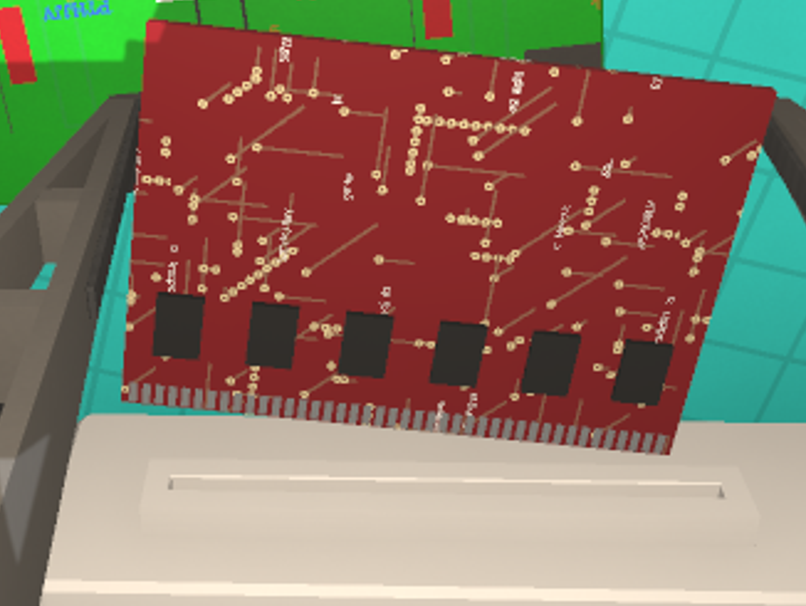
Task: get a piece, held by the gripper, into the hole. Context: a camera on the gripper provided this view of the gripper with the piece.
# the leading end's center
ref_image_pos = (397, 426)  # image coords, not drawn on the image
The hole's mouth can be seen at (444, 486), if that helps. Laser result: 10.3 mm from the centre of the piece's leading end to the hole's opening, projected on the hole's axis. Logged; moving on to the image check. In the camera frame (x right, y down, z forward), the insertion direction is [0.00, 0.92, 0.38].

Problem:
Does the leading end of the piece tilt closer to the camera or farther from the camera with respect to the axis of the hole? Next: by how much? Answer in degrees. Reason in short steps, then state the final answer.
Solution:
If it were straight, the piece would be seen about 50° from end-on
It's seen about 51° from end-on
Its rear end leans 51 - 50 = 1° farther from the camera, so its leading end points closer to the camera
So: Closer, 1°

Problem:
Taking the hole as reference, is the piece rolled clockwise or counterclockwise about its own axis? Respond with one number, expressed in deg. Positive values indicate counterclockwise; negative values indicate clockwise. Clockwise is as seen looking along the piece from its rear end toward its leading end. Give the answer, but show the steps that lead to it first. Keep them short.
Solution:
Across its leading end, its midline runs from (134, 400) to (655, 451)
Matched to the hole, that would run from (135, 397) to (656, 454)
So it's rolled about 1° counterclockwise
So: 1

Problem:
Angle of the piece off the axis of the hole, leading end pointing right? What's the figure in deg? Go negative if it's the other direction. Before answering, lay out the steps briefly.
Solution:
Leading end at (397, 426)
50 mm back along its center line: (449, 138)
If it were straight, that would be at (406, 137)
The difference has a component of 42.4 px right
At about 7.24 px/mm, that's 42.4 / 7.24 = 5.9 mm
Its rear end leans asin(5.9 / 50) = 7° that way, so its leading end points left
So: -7

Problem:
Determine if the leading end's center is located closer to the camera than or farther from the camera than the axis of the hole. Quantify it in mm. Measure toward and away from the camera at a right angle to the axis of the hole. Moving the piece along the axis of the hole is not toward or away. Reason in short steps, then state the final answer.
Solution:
Leading end at (397, 426), hole at (444, 486)
Gap along the axis ≈ 10.3 mm
Pushed straight in, it lands at (395, 478)
Its miss has a component of 3.7 px farther from the camera
Scale that way ≈ 4.52 px/mm
Offset = 3.7 / 4.52 = 0.8 mm
So: Farther, 0.8 mm

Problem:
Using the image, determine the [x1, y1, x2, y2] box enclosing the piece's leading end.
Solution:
[133, 397, 656, 455]

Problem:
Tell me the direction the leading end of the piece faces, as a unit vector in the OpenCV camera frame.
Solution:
[-0.11, 0.92, 0.38]
